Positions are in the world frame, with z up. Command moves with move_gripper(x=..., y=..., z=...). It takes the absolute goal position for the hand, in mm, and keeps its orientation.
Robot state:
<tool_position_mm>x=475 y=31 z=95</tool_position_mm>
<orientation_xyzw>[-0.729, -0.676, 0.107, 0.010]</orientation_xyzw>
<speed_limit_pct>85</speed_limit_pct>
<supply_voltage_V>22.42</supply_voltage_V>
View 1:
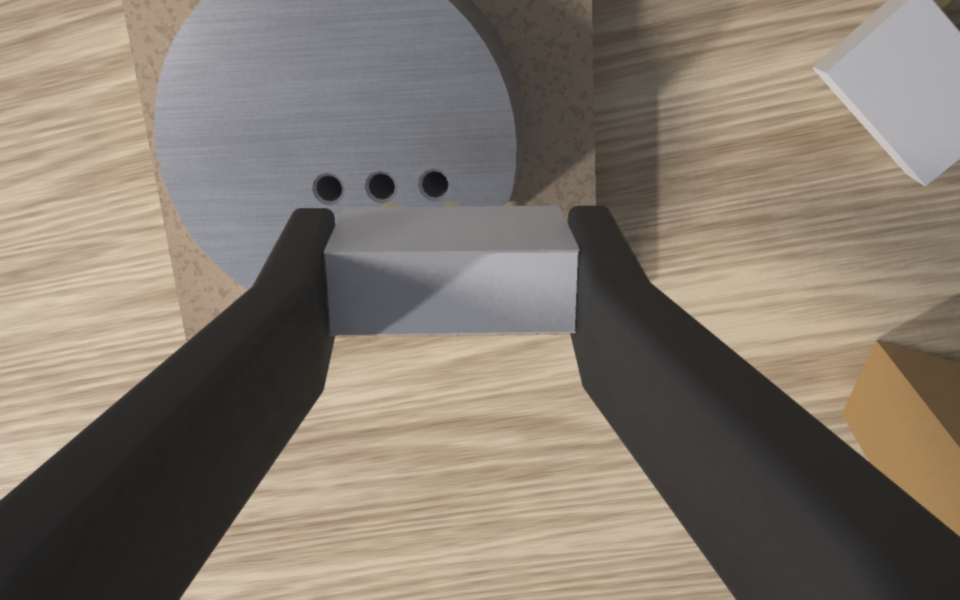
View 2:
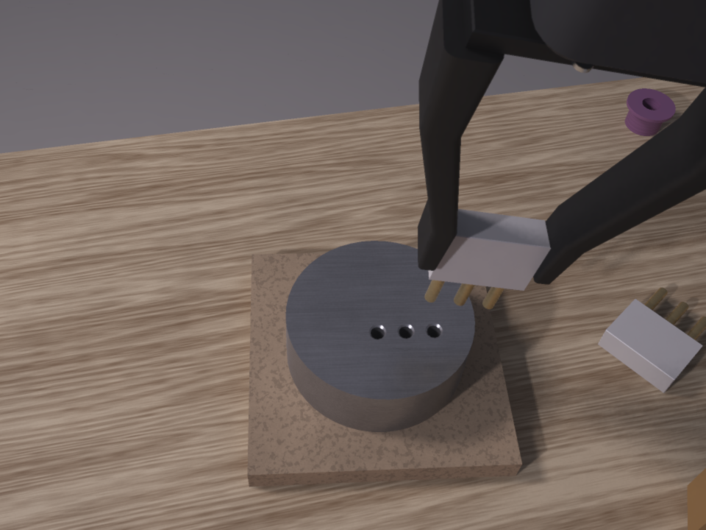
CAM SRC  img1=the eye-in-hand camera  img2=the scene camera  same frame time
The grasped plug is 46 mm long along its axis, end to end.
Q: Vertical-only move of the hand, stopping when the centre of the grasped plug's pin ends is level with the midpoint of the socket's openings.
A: move_gripper(x=475, y=31, z=72)
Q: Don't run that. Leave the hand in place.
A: move_gripper(x=475, y=31, z=95)
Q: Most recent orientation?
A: [-0.729, -0.676, 0.107, 0.010]
